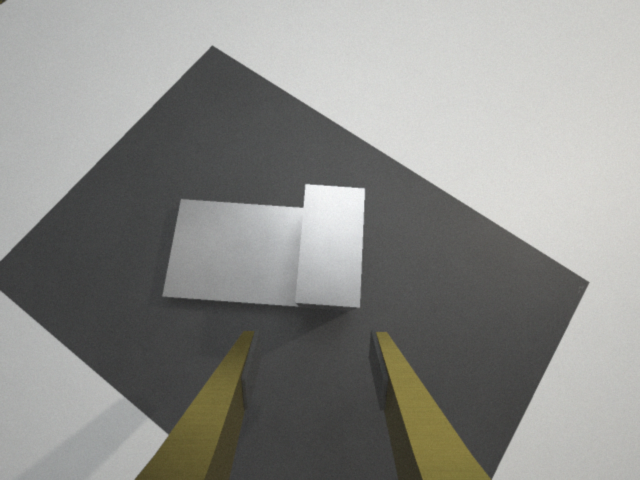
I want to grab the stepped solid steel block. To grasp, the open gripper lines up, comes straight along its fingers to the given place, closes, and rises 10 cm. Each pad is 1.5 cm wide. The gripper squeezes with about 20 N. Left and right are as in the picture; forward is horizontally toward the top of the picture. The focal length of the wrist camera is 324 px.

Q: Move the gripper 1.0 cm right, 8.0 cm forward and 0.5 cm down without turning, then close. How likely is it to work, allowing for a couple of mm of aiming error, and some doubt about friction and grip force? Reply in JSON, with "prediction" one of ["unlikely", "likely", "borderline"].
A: {"prediction": "borderline"}

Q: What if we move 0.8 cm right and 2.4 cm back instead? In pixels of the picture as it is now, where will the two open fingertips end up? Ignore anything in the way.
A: (278, 406) and (392, 406)

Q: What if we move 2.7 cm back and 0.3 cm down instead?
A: (259, 412) and (370, 413)
